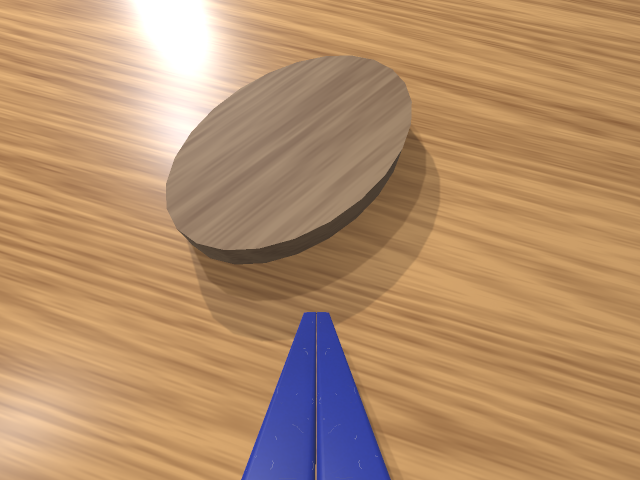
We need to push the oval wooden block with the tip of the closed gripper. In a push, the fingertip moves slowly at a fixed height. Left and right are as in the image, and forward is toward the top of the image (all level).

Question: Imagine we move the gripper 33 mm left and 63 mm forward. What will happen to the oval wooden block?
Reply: It slides, and turns clockwise by about 20° (seen from above).

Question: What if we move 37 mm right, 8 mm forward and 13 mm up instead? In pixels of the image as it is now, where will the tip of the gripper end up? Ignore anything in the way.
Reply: (411, 293)

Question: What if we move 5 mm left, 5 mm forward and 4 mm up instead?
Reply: (303, 305)

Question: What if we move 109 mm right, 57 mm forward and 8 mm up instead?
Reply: (554, 190)

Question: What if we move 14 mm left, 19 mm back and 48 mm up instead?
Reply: (262, 364)

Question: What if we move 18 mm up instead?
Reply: (316, 311)
